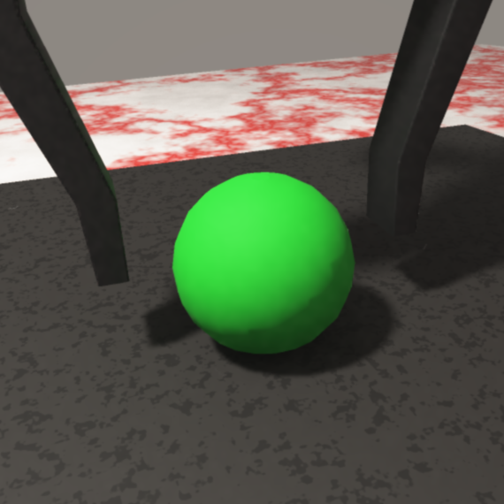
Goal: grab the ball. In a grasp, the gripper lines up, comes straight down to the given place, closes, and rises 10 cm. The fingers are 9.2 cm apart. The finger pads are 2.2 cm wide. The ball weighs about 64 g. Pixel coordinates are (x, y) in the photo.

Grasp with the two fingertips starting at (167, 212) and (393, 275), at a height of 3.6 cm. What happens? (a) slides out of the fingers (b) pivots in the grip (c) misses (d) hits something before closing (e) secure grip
e
